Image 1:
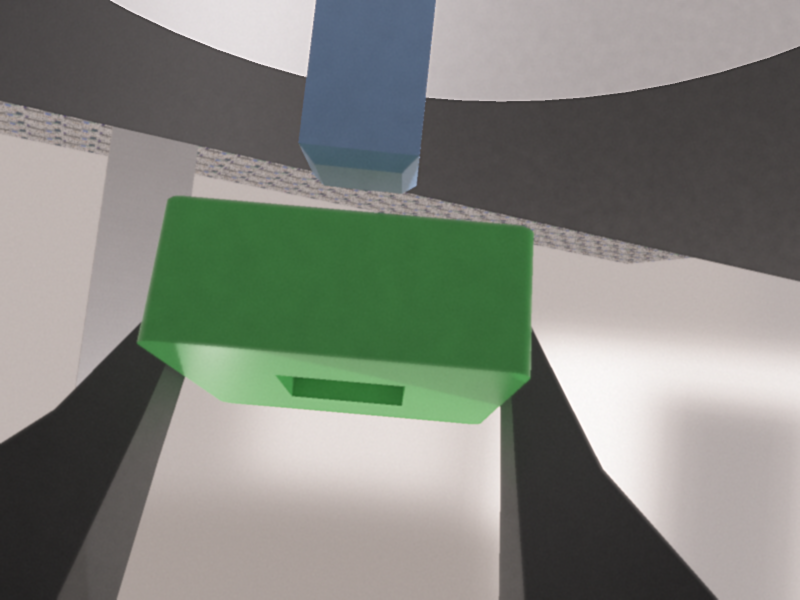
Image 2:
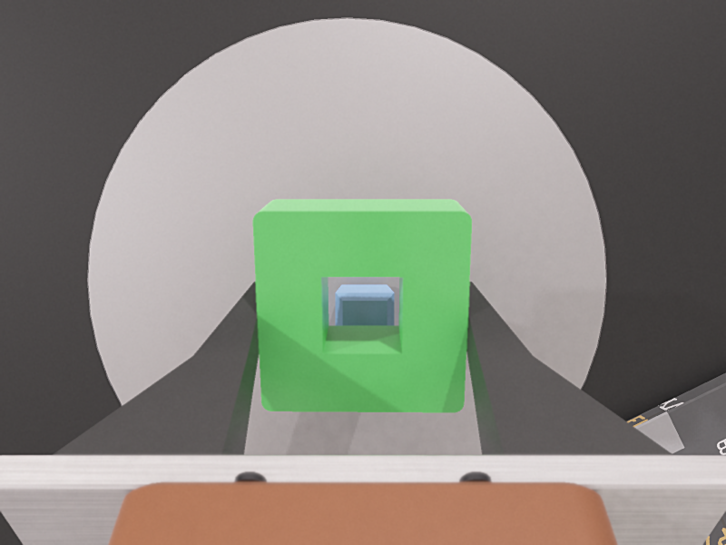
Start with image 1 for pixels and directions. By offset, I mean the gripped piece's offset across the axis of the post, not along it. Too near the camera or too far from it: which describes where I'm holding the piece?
Too far from it.
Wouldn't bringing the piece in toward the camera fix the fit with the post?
Yes
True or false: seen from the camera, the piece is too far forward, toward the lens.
False
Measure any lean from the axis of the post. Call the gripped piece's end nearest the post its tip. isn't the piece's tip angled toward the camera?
no
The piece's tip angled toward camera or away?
away
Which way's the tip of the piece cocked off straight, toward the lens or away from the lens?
Away
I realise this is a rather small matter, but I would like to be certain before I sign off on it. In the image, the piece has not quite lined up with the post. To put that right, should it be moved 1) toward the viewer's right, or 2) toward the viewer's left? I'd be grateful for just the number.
2
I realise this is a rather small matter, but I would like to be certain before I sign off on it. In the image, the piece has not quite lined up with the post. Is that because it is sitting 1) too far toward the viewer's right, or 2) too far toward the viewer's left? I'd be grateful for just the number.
1
